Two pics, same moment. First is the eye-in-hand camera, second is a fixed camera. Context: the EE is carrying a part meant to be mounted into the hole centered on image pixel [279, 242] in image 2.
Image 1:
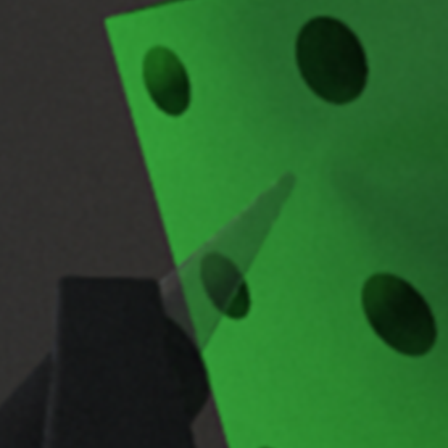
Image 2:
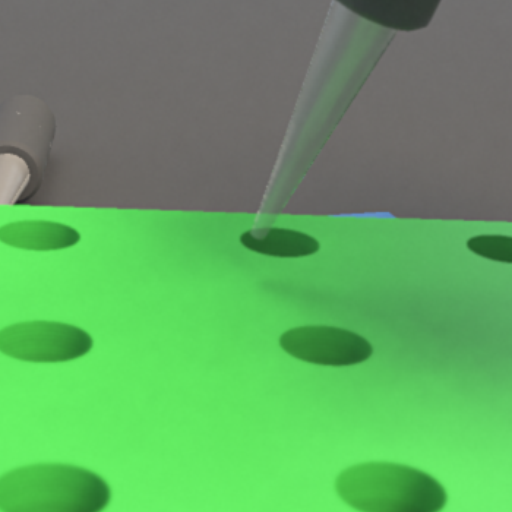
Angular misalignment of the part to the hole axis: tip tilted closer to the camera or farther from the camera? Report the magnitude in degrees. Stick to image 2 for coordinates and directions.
8 degrees farther
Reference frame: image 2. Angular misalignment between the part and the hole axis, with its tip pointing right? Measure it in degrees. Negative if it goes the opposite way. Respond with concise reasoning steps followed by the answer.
Tip at x=257, y=235
30 mm back along its center line: x=346, y=54
If it were straight, that would be at x=278, y=27
The difference has a component of 70.6 px right
At about 7.51 px/mm, that's 70.6 / 7.51 = 9.4 mm
Its back end leans asin(9.4 / 30) = 18° that way, so its tip points left
=> -18
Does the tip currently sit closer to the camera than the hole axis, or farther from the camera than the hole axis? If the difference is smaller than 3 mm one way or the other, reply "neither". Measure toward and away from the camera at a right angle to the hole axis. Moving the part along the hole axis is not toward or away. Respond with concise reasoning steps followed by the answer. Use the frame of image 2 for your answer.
Image 2: tip at x=257, y=235, hole at x=279, y=242
Image 1: tip at x=290, y=178, hole at x=330, y=60
Let g be the gap along the axis, d the offset away from image 2's camera, and s the offset to the right in image 2
s ≈ -3.4 mm
In image 2 it looks 0.6 mm out along the axis: 0.93 g + 0.36 d = 0.6
In image 1 it looks 12.6 mm across the axis (down is positive): -0.92 d + 0.39 s = 12.6
Solving: g = 6.5 mm, d = -15.1 mm
=> Closer
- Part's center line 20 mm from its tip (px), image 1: x=223, y=260
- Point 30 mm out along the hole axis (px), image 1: x=156, y=132
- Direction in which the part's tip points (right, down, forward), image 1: [0.56, -0.44, 0.70]
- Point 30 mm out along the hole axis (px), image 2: x=300, y=50
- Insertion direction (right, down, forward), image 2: [-0.11, 0.93, 0.34]
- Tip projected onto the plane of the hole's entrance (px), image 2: x=253, y=277
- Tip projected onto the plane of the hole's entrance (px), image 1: x=322, y=162
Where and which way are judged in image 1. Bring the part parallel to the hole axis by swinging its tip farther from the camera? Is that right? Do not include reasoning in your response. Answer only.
No
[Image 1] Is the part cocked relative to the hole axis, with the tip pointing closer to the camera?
No
